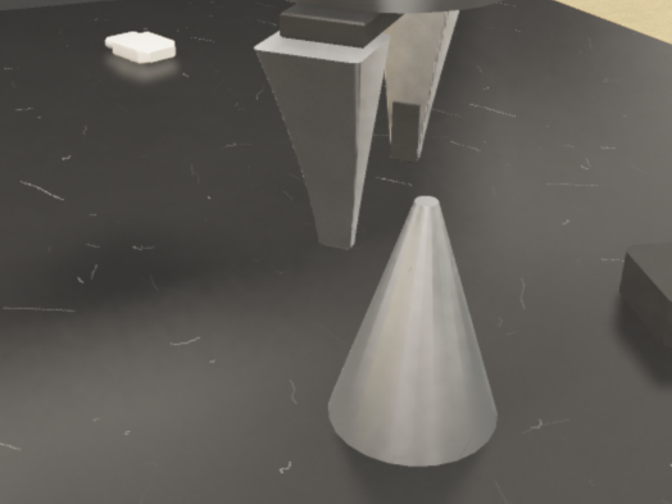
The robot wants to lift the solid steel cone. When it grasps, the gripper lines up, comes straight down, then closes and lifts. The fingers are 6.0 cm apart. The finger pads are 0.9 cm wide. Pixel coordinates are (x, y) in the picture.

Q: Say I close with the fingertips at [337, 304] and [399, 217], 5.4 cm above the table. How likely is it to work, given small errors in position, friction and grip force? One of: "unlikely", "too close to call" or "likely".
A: unlikely
